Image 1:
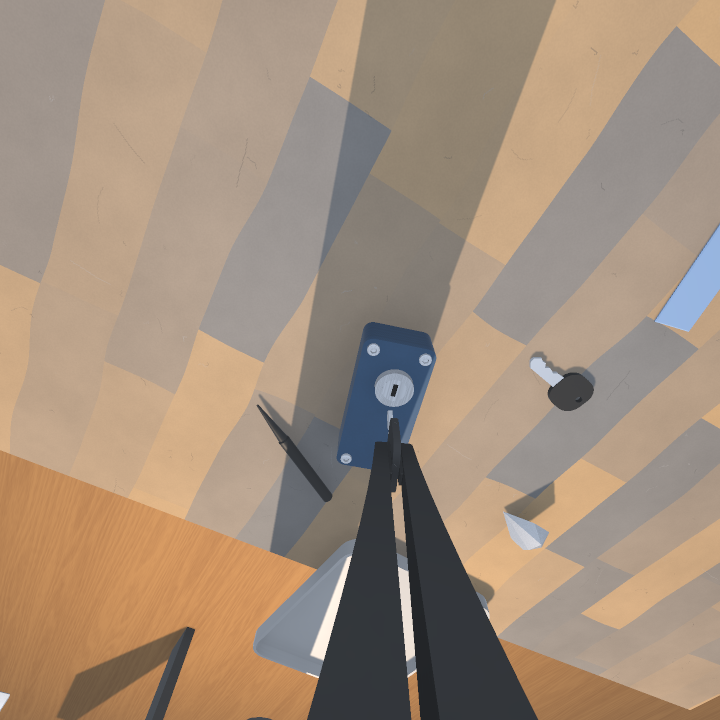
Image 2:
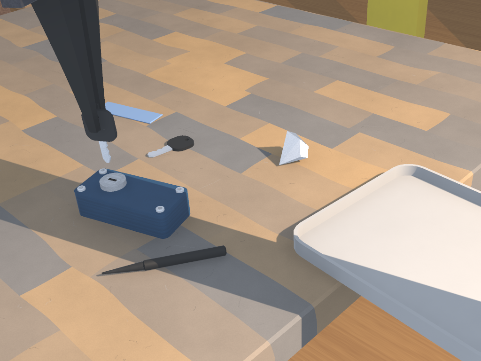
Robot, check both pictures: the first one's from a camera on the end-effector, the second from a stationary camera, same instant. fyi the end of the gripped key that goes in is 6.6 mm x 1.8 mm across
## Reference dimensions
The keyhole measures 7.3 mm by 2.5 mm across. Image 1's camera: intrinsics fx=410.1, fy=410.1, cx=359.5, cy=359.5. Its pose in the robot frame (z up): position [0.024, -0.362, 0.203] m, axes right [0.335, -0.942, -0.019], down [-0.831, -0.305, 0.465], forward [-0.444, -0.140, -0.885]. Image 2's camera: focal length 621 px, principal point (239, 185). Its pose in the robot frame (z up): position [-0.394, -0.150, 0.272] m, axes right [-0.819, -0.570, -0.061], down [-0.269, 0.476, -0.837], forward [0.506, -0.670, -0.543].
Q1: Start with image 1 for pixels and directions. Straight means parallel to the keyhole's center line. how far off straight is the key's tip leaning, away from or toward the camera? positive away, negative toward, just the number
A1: +2°

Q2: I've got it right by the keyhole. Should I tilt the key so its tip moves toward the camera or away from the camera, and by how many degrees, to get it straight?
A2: Tip toward the camera, 2°

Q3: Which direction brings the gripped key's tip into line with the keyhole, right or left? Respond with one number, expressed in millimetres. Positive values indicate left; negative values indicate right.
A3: -3.4

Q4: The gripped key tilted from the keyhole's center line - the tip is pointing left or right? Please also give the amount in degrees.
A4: 0°
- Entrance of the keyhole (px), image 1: (394, 390)
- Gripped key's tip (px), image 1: (389, 412)
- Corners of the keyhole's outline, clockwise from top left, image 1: (393, 384), (398, 385), (395, 396), (390, 395)
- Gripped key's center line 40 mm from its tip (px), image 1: (394, 469)
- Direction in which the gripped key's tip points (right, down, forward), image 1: [0.02, -0.43, 0.90]
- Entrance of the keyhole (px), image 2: (112, 179)
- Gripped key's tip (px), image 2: (108, 162)
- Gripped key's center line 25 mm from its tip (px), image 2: (101, 132)
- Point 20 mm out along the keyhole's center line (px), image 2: (107, 156)
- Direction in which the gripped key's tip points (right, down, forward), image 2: [0.10, 0.84, 0.53]
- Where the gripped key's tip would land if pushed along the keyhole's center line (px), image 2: (112, 182)
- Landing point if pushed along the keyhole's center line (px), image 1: (387, 392)

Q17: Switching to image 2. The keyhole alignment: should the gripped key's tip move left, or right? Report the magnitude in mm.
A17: Right, 0.4 mm
